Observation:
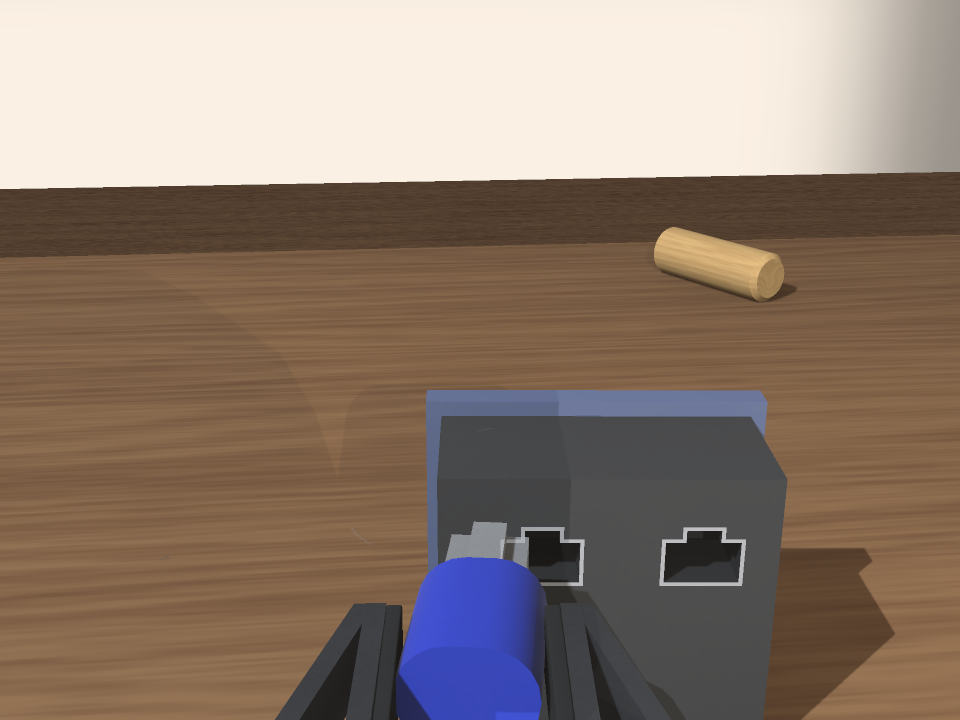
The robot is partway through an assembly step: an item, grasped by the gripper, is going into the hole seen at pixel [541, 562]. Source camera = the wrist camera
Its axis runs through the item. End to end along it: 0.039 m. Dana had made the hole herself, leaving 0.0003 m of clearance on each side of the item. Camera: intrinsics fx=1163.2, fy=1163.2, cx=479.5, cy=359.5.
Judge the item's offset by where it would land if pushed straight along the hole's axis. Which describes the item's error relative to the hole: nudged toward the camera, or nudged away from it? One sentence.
It's nudged toward the camera.
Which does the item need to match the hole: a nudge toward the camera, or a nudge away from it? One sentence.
It needs a nudge away from the camera.
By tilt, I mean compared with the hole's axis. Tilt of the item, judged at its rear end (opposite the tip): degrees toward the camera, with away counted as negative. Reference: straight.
4.0°
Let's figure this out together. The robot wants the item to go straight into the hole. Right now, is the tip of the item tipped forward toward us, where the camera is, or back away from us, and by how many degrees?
Back away from us, 4.0 degrees.
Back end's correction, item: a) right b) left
a
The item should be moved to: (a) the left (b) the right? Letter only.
b
